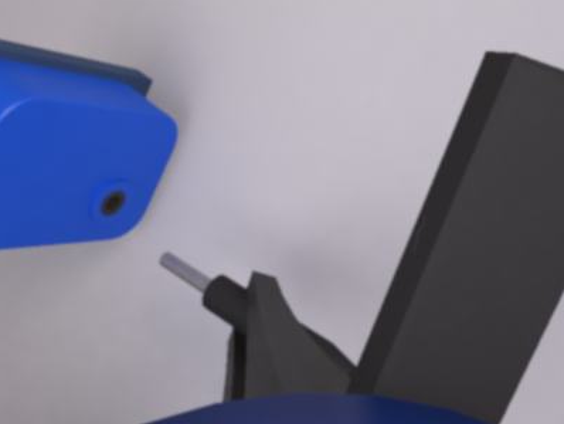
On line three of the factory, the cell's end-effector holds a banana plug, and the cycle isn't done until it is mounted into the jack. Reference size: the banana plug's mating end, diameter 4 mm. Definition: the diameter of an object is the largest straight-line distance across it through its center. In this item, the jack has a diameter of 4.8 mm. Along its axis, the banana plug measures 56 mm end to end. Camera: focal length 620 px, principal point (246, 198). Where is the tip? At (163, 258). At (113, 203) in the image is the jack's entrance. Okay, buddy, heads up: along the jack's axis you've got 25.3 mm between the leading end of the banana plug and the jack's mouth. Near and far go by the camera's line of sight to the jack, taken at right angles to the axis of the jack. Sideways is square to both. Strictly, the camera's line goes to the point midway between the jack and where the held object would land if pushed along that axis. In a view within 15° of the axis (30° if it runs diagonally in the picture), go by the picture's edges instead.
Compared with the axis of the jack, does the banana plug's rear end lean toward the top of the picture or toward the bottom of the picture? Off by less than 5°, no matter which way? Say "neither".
Up

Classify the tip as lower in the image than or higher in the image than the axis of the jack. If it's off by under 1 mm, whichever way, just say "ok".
Lower

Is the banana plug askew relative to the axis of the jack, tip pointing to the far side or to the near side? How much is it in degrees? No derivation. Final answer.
Far side, 6°

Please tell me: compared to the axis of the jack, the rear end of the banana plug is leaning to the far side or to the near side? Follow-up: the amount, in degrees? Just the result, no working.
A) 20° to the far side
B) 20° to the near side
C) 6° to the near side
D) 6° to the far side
C

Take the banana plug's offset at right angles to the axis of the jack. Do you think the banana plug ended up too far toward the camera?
Yes

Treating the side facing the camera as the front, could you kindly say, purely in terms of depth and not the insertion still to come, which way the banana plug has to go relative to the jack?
Toward the back

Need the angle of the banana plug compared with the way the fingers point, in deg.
49°

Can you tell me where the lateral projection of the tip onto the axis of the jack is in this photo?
(172, 256)

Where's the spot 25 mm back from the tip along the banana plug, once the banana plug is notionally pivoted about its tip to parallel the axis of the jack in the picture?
(232, 320)
